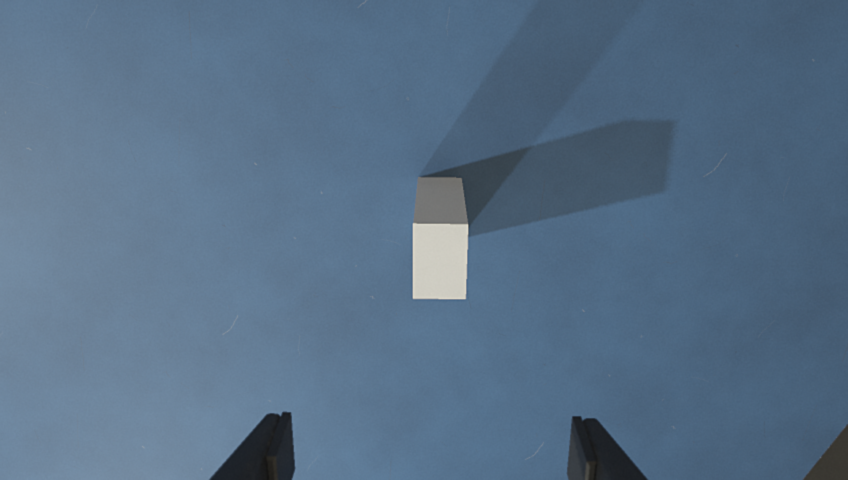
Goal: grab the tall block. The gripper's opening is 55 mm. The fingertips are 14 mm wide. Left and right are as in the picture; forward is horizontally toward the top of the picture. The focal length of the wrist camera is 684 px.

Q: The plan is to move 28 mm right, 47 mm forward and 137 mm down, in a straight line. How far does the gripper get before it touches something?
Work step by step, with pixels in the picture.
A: Path of the gripper's tip: [431, 442] to [511, 105]
Height above the table: 165 mm to 28 mm
Nothing is in the way.
Answer: All the way

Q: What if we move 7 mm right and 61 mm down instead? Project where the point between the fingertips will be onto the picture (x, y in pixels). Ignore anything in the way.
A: [456, 310]
